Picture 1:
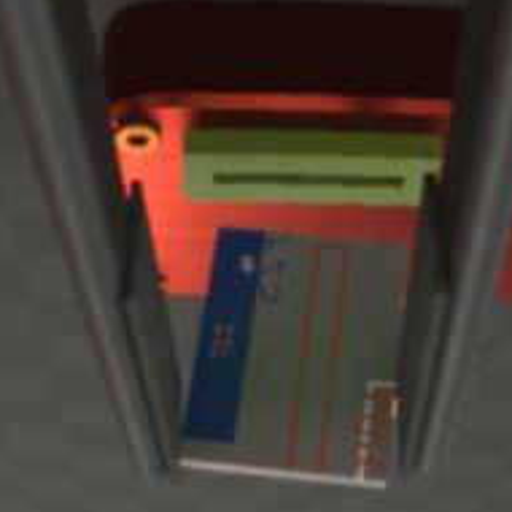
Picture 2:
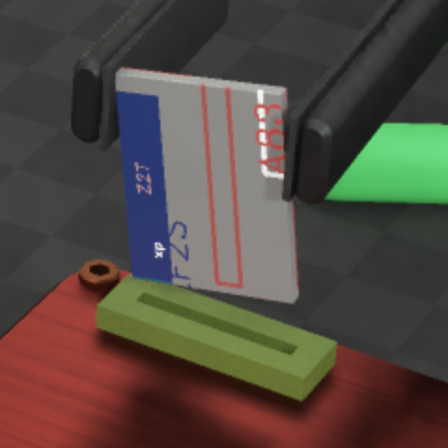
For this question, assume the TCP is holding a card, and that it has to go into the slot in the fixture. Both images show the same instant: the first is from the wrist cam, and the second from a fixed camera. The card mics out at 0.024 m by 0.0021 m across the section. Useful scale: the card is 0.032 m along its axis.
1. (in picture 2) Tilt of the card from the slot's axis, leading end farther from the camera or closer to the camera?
Closer
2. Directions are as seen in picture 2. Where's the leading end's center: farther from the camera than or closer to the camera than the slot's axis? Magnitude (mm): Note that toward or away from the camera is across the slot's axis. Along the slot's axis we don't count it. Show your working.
Picture 2: leading end at (214, 288), slot at (216, 323)
Picture 1: leading end at (312, 238), slot at (309, 179)
Let g be the gap along the axis, d the offset away from picture 2's camera, and s the offset to the right in picture 2
s ≈ -0.6 mm
In picture 2 it looks 4.8 mm out along the axis: 0.83 g + 0.56 d = 4.8
In picture 1 it looks 7.3 mm out along the axis: 0.82 g - 0.54 d - 0.18 s = 7.3
Solving: g = 7.3 mm, d = -2.2 mm
So: 2.2 mm closer
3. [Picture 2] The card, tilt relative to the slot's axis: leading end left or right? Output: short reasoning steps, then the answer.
Leading end at (214, 288)
30 mm back along its center line: (200, 93)
If it were straight, that would be at (229, 100)
The difference has a component of 29.8 px left
At about 7.54 px/mm, that's 29.8 / 7.54 = 4.0 mm
Its tail end leans asin(4.0 / 30) = 8° that way, so its leading end points right
So: Right
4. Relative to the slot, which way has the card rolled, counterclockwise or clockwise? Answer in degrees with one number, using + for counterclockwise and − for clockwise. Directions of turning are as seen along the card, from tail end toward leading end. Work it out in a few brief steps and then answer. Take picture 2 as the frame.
Across its leading end, its midline runs from (135, 275) to (296, 301)
Matched to the slot, that would run from (138, 272) to (293, 304)
So it's rolled about 4° counterclockwise
So: +4
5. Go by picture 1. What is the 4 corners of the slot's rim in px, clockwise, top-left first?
(213, 172), (406, 176), (403, 187), (212, 183)
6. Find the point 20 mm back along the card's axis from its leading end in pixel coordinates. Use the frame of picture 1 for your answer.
(293, 380)
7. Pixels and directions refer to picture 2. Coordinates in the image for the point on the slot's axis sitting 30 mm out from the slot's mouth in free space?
(231, 139)
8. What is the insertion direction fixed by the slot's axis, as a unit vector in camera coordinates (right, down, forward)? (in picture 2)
[-0.02, 0.85, 0.52]
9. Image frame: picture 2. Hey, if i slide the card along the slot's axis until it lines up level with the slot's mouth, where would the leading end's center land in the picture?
(211, 331)
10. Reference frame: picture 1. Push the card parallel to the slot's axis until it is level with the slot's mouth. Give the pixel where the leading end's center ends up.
(311, 189)
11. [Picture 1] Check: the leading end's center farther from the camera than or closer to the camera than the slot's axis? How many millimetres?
2.3 mm farther
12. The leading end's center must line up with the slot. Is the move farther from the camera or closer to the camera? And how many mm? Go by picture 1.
2.3 mm closer
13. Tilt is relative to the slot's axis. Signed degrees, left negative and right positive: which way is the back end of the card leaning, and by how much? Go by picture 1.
-8°
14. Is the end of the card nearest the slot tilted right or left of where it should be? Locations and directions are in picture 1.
right
